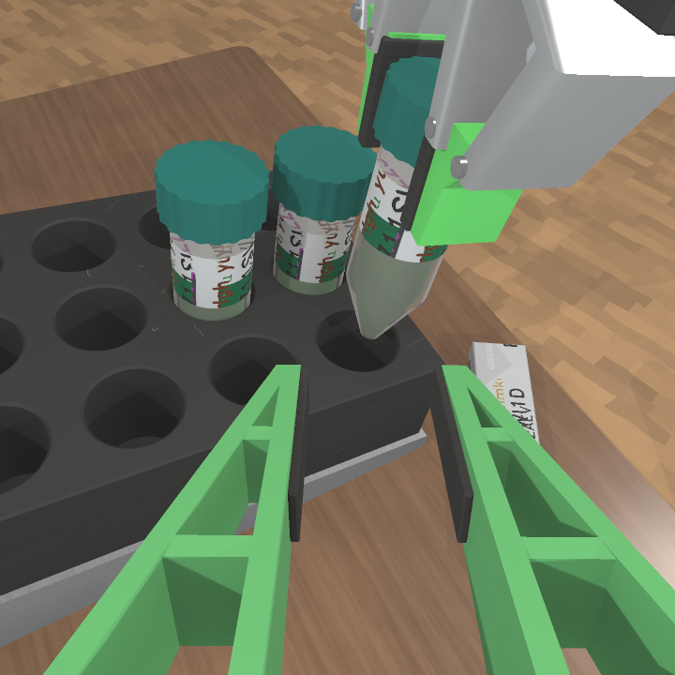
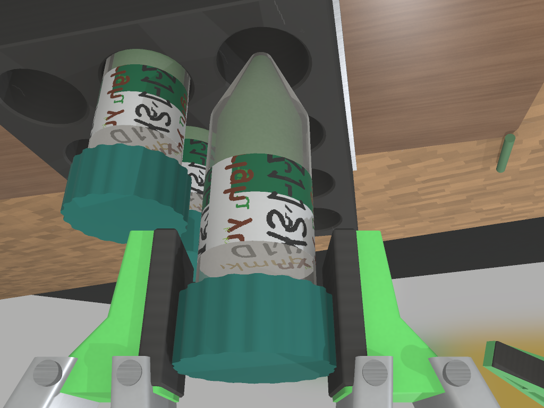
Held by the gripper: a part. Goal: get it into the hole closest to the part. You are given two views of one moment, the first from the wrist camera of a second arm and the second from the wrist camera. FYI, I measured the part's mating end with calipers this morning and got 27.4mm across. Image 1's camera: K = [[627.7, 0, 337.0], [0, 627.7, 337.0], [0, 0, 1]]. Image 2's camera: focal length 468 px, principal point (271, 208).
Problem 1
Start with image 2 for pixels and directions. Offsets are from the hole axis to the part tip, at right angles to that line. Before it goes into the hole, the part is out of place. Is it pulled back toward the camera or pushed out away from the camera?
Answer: Pulled back

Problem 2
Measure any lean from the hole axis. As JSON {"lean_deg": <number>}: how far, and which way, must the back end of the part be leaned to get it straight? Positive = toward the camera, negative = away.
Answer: {"lean_deg": -3}

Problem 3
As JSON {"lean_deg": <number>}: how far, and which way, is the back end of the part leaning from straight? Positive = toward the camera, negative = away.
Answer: {"lean_deg": 3}

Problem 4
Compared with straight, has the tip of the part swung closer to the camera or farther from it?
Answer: farther
